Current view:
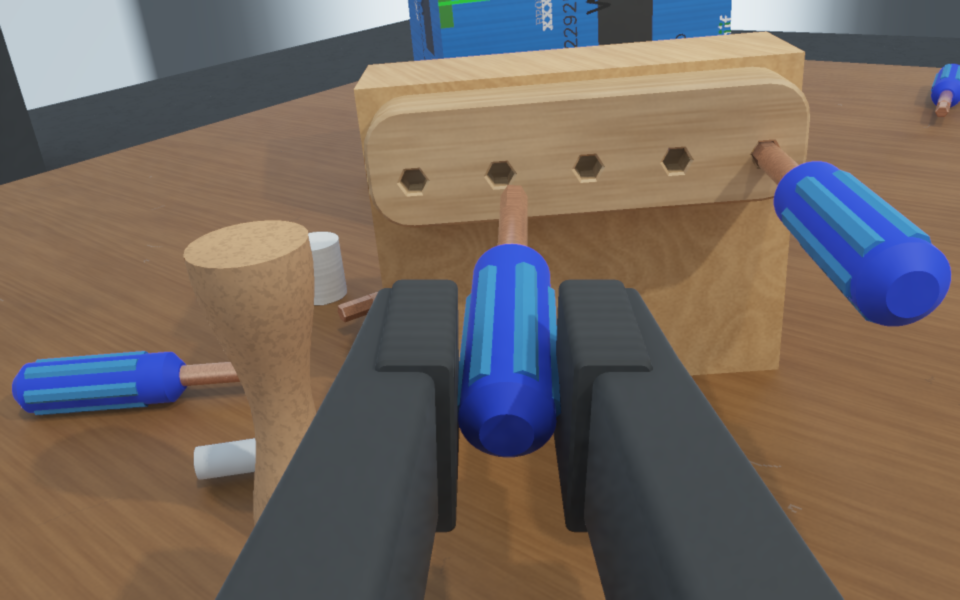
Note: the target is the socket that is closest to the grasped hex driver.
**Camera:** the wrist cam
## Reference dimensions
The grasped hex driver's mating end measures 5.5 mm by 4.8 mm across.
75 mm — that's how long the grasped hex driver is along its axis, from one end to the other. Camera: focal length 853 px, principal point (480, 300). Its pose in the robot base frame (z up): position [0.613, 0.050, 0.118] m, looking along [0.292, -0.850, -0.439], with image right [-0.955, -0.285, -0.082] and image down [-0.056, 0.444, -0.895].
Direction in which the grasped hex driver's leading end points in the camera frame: [0.05, -0.53, 0.85]
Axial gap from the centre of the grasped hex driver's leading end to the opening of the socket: 7.5 mm
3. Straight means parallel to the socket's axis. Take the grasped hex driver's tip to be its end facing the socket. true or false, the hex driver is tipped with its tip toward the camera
true
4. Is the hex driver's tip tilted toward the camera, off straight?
Yes.
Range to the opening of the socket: 18.4 cm
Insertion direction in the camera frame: [0.00, -0.44, 0.90]
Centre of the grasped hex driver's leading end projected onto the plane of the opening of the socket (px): (512, 183)
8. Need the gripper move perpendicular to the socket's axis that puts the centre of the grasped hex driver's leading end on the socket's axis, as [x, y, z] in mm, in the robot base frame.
[2.4, 0.7, 2.1]
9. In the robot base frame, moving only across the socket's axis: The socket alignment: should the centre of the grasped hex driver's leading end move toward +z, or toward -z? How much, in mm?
+z, 2.1 mm
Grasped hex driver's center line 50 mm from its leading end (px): (509, 331)
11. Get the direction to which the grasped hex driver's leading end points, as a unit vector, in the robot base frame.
[0.23, -0.97, 0.10]
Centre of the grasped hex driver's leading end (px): (514, 195)
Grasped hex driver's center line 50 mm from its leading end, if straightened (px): (525, 302)
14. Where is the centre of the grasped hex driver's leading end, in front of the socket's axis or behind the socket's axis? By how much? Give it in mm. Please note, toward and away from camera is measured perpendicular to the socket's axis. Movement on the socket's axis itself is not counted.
Behind, 2.1 mm
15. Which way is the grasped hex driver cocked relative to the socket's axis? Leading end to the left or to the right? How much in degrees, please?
Right, 3.2 degrees
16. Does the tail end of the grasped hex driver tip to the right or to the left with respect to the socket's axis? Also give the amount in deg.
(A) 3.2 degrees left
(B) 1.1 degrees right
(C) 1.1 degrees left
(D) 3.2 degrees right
A
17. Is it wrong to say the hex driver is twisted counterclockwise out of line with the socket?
Yes
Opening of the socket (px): (500, 175)
